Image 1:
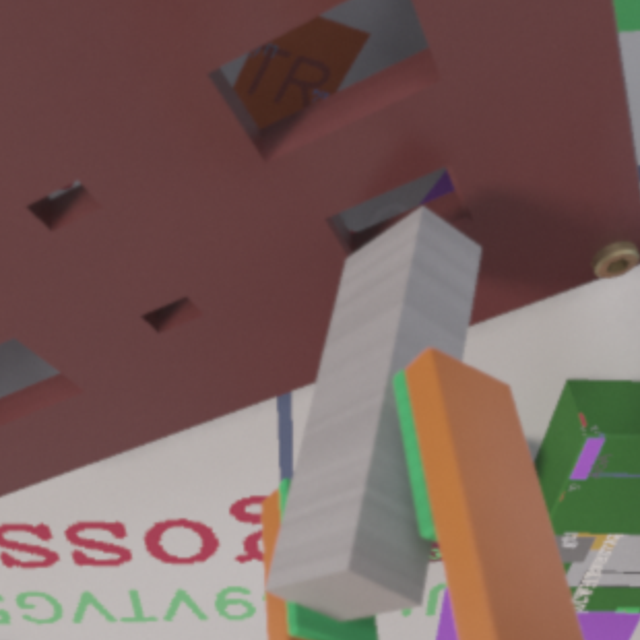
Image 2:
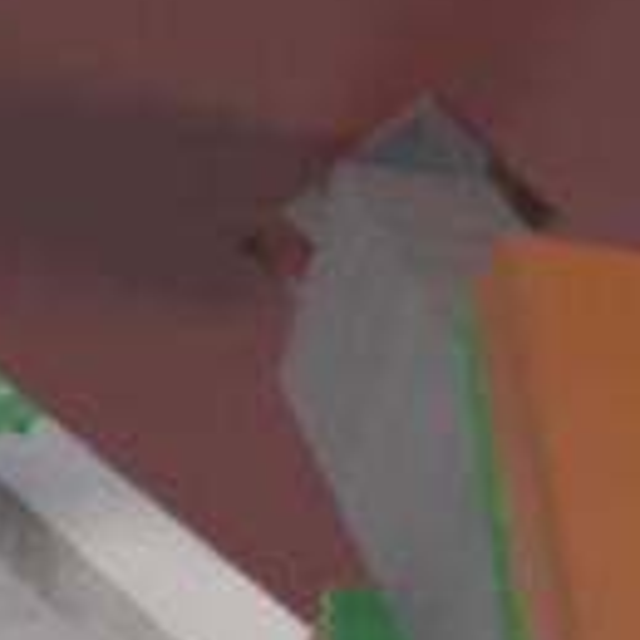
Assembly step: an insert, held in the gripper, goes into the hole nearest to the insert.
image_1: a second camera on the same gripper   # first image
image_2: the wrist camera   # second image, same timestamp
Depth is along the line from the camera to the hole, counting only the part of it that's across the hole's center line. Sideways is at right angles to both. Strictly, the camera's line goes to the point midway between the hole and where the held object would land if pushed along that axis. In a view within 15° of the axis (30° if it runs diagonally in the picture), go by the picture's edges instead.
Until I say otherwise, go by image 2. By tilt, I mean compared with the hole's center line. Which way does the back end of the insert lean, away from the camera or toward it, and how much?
Toward the camera, 9 degrees.
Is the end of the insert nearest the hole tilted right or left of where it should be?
left
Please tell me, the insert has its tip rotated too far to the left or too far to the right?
Too far to the left.
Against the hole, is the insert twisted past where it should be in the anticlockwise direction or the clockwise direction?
anticlockwise
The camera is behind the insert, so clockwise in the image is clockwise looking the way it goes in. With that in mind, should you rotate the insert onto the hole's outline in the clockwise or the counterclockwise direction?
Rotate it in the clockwise direction.
